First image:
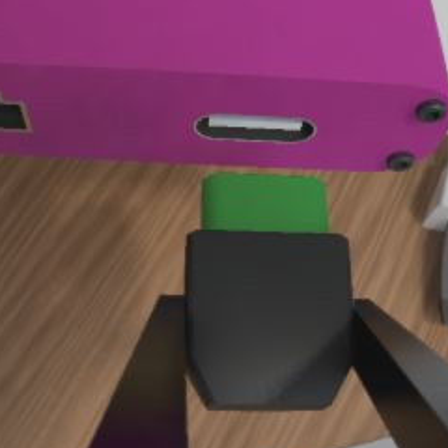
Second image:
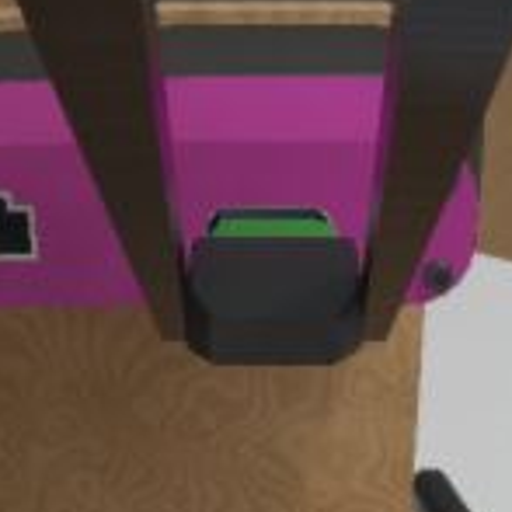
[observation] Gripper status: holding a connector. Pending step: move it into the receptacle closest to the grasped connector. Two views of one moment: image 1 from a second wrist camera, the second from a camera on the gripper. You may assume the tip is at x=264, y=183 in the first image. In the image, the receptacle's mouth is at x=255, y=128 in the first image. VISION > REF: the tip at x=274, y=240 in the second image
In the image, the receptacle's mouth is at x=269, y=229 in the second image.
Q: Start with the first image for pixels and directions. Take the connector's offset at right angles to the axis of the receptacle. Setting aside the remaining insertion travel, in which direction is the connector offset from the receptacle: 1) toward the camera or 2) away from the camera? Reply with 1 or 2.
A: 1
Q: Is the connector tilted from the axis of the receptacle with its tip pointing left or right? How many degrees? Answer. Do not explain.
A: 0°
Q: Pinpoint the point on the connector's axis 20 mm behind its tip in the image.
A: x=266, y=315
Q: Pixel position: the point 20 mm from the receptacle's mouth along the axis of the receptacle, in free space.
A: x=257, y=247
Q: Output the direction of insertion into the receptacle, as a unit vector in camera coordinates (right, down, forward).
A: [0.00, -0.85, 0.52]
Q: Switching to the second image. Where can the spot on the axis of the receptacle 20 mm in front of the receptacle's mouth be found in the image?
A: x=268, y=282
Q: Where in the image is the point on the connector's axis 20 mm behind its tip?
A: x=274, y=298
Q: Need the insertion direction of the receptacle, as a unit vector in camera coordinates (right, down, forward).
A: [0.00, -0.52, 0.85]
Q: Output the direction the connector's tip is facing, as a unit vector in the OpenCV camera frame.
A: [0.00, -0.53, 0.85]
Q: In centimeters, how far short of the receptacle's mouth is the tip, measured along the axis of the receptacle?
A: 1.10 cm
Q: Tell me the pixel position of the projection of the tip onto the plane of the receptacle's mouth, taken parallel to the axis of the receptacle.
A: x=274, y=213
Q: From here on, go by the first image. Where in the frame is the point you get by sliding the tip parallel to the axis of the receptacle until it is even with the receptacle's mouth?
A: x=262, y=120
